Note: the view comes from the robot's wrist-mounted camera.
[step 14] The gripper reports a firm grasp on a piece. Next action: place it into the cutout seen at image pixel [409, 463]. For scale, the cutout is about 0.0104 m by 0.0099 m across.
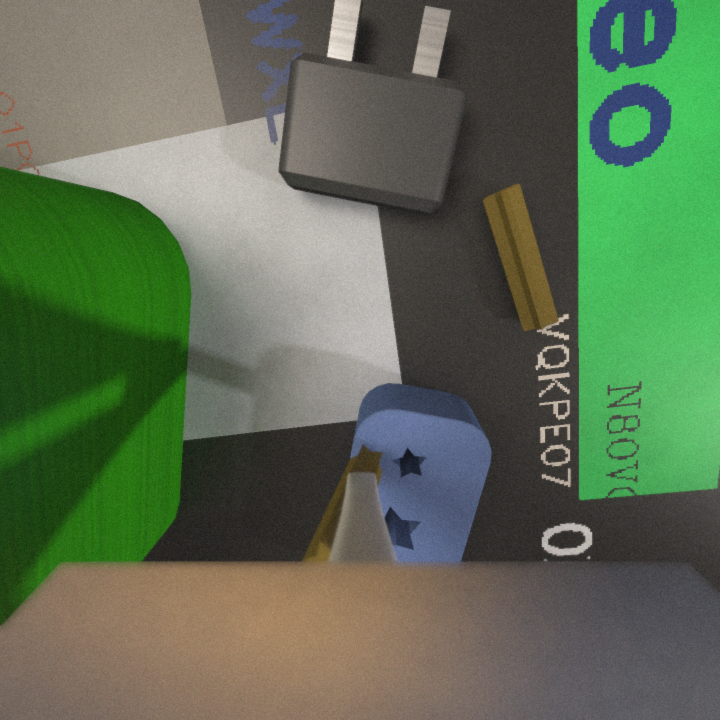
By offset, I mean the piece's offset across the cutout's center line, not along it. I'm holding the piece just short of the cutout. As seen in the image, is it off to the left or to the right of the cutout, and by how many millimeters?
To the left, 12.0 mm
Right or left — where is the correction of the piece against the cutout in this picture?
Right
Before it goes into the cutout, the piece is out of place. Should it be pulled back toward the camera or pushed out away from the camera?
Pushed out
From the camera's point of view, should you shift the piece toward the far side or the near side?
The far side
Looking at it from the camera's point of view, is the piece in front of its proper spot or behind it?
front
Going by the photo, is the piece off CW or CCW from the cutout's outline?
It's off 9° CCW.
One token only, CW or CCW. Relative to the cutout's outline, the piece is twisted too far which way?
CCW
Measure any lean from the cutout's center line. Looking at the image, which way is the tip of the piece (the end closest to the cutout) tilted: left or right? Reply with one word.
right
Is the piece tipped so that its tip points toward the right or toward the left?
Its tip points toward the right.
